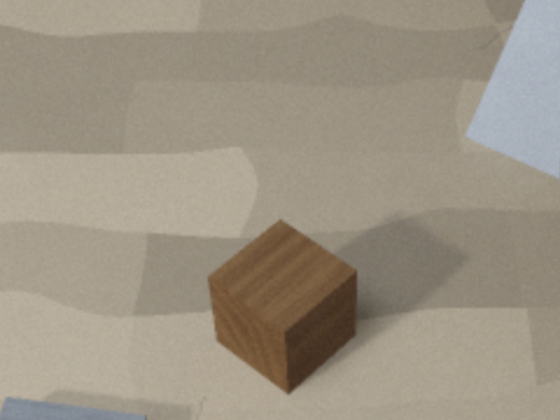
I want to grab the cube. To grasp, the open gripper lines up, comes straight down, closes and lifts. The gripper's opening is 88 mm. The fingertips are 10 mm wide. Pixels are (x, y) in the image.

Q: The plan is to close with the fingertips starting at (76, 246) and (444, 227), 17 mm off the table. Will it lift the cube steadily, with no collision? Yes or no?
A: No
